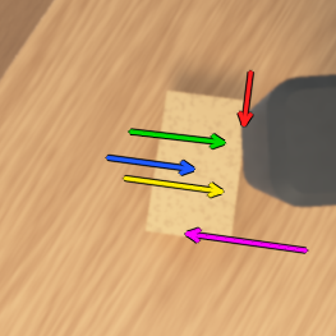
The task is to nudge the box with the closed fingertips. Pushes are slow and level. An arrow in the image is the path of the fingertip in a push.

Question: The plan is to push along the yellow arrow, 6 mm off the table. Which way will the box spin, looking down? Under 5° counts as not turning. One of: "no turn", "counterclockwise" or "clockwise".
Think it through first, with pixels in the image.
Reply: The push goes from (125, 178) to (220, 191).
In the image, it goes mostly right.
The center of mass is at (198, 168).
The push's line passes below the center of mass.
Pushing right, below the center of mass, turns it counterclockwise.
Answer: counterclockwise
